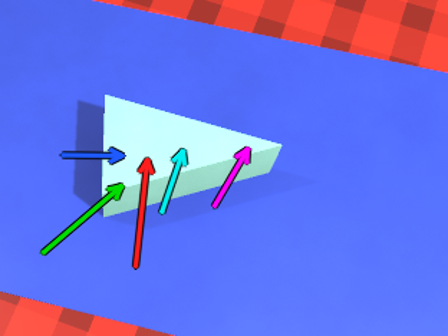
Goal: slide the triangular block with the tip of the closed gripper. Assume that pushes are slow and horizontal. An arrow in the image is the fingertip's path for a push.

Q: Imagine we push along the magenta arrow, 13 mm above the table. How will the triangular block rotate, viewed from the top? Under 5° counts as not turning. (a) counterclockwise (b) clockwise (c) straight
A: a
